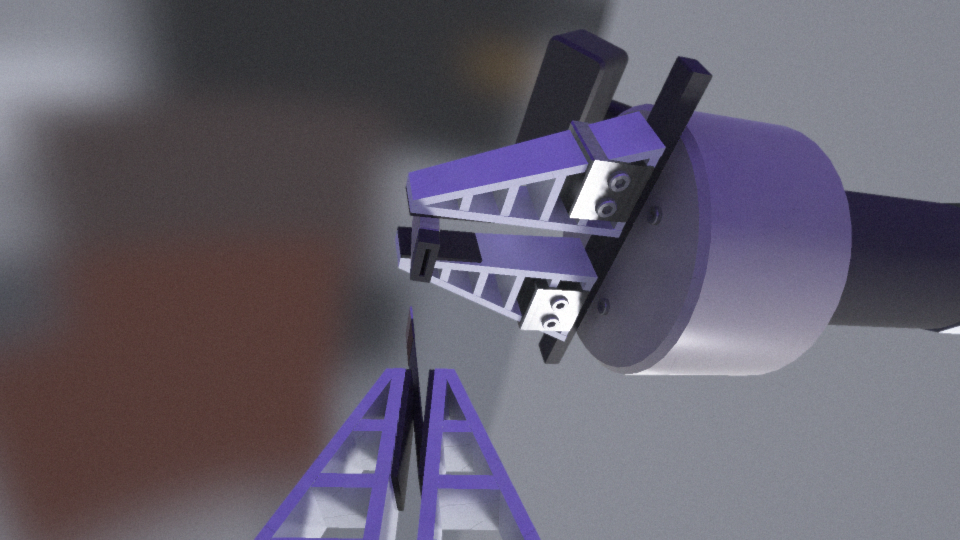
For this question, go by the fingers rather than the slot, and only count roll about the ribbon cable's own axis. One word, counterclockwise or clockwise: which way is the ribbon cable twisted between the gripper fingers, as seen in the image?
clockwise

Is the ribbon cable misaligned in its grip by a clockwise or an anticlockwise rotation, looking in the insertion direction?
Clockwise

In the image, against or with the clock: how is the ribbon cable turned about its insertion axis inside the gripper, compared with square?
with the clock

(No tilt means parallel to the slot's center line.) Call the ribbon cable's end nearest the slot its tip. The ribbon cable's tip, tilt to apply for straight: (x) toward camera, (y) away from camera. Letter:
x

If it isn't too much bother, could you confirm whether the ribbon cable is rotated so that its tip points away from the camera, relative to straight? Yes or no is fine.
Yes

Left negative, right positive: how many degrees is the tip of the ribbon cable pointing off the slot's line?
-5°

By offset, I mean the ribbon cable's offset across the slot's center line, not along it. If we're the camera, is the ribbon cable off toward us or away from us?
away from us

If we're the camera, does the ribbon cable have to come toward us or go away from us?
toward us

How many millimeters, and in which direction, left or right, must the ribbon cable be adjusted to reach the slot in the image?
3.3 mm, right
